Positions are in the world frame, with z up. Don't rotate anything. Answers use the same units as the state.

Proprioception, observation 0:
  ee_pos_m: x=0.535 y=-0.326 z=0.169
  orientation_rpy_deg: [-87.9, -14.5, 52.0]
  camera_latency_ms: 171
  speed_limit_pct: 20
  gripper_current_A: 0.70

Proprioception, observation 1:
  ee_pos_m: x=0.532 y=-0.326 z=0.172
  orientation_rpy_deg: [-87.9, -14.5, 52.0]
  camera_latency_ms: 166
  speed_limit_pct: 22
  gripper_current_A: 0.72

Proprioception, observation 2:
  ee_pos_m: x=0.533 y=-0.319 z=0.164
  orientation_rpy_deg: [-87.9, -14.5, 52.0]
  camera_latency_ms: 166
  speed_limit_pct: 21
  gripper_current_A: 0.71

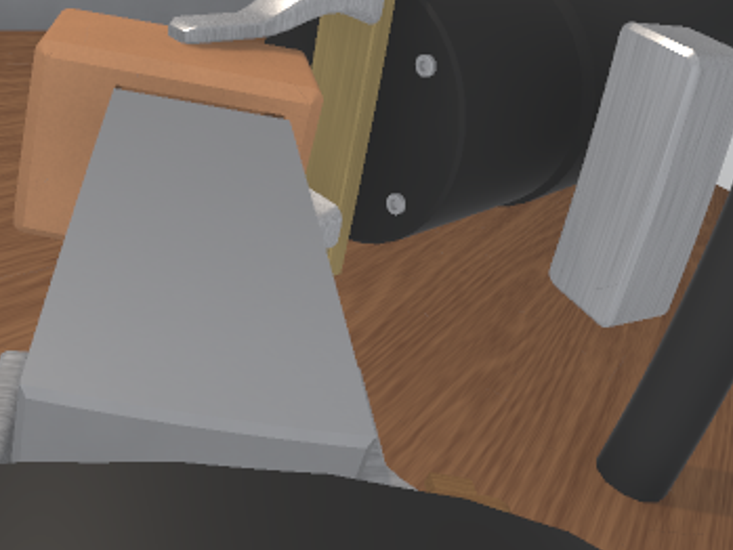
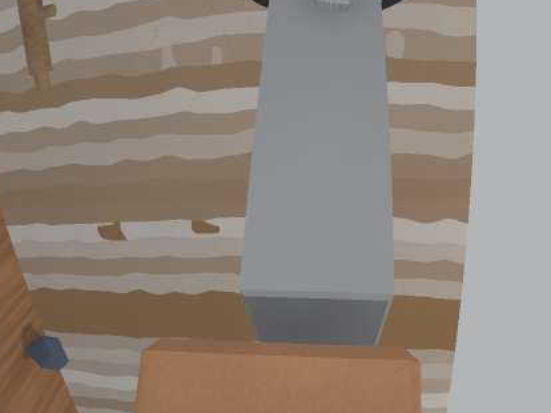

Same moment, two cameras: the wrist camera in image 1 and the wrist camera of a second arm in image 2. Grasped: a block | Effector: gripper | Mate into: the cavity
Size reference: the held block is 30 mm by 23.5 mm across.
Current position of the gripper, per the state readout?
x=0.533 y=-0.319 z=0.164

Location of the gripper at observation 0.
x=0.535 y=-0.326 z=0.169
